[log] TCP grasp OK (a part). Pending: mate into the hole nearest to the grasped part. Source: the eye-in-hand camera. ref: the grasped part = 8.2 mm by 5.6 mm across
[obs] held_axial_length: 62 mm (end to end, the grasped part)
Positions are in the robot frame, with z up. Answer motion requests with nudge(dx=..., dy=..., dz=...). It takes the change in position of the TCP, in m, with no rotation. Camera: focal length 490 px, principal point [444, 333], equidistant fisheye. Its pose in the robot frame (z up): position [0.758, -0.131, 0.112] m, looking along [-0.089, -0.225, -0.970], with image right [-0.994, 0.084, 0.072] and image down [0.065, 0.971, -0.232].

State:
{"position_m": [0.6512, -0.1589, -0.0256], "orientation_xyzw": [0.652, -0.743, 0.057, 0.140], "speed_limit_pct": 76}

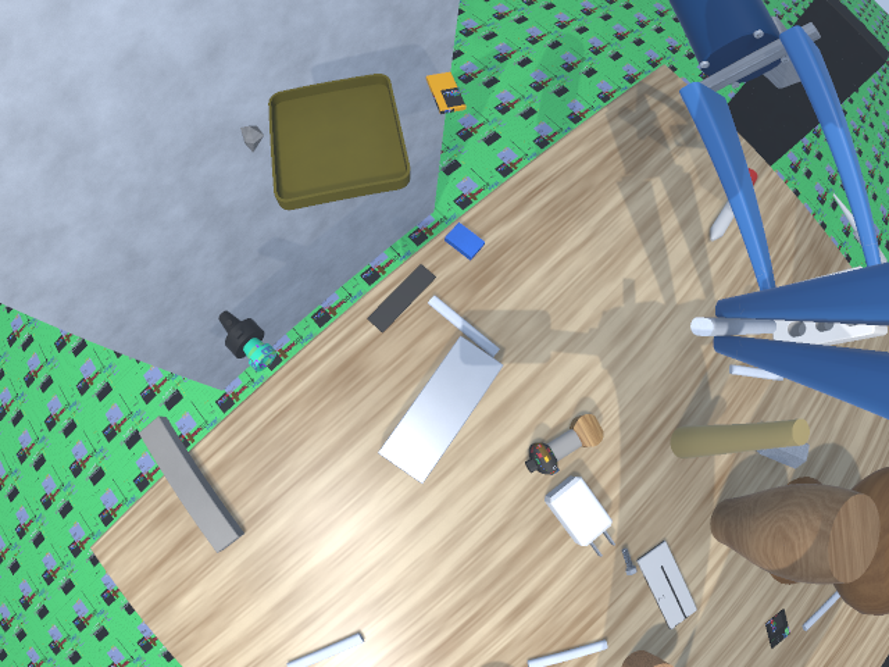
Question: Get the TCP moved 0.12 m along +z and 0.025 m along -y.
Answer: nudge(dx=0.0000, dy=-0.0250, dz=0.1200)

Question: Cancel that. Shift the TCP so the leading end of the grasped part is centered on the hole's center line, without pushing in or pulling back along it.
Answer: nudge(dx=-0.0020, dy=0.0018, dz=0.0041)
